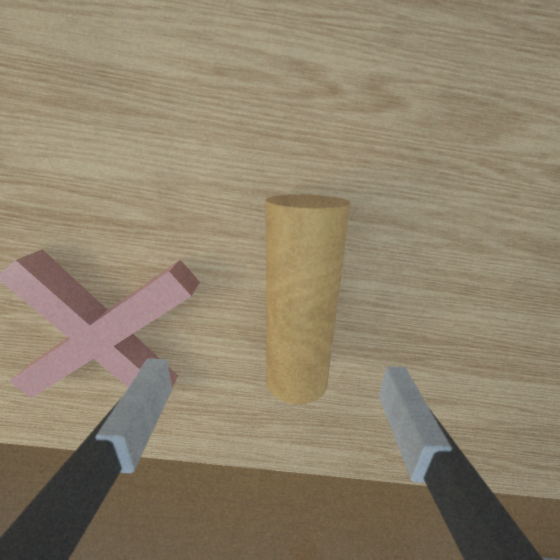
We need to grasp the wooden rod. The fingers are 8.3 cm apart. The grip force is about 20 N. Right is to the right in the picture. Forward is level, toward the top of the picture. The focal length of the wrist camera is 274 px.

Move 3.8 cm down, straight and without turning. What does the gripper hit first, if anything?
Nothing

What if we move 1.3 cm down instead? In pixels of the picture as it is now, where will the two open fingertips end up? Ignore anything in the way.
[181, 353] and [372, 359]

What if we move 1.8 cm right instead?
[215, 375] and [428, 382]

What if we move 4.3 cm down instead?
[200, 315] and [355, 320]

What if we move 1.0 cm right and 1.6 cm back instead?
[201, 404] and [400, 411]

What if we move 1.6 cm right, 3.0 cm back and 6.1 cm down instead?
[238, 340] and [368, 344]

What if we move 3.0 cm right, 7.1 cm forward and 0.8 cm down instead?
[239, 183] and [509, 192]

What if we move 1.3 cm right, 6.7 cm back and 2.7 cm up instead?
[206, 547] and [409, 553]

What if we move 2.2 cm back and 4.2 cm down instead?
[204, 349] and [351, 354]
